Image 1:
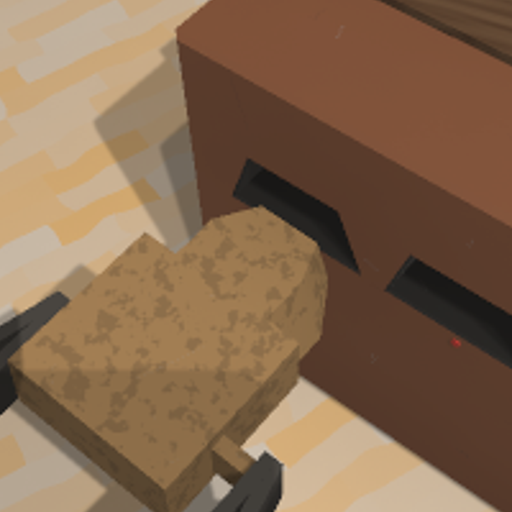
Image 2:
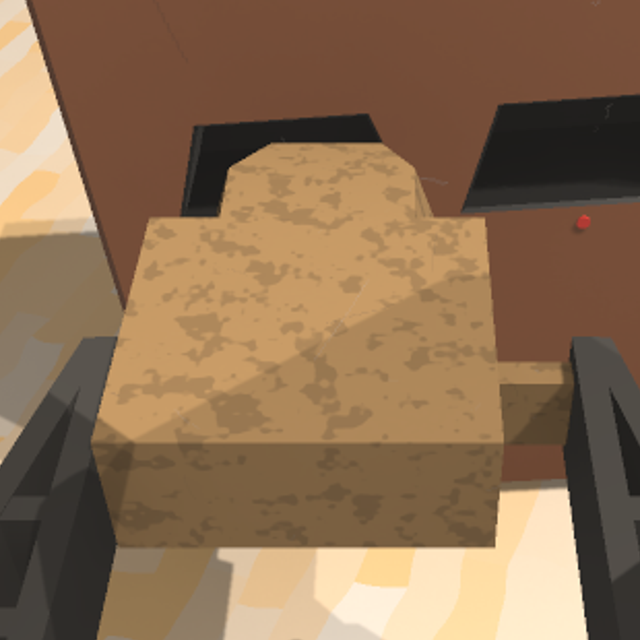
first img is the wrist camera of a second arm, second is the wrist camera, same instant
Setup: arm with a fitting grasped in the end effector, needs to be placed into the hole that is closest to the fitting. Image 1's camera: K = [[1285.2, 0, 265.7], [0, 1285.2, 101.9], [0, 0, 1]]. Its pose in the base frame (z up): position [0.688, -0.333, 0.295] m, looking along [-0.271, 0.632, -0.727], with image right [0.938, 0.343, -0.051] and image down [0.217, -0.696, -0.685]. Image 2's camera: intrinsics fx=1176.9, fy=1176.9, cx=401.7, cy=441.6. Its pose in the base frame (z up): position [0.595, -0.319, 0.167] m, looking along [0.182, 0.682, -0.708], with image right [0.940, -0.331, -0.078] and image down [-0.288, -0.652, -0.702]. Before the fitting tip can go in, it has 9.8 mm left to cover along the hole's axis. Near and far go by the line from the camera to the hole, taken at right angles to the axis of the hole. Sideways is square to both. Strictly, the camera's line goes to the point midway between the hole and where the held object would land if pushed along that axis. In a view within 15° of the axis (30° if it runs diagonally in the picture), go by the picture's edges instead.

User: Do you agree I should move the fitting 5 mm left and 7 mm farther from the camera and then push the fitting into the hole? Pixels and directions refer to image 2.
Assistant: No. Roll the fitting 4° counterclockwise, as seen from its back end. Then make that move, and push it straight in.
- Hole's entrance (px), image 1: [293, 209]
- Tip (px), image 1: [288, 238]
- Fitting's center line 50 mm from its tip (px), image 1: [124, 405]
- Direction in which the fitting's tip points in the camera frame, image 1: [0.63, -0.58, 0.51]
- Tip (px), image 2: [328, 174]
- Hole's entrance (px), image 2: [289, 173]
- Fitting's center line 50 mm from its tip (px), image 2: [307, 430]
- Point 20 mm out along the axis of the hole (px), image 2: [279, 255]
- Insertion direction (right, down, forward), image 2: [0.00, -0.71, 0.70]
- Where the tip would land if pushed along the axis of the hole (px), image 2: [331, 137]
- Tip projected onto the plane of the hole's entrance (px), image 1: [317, 208]
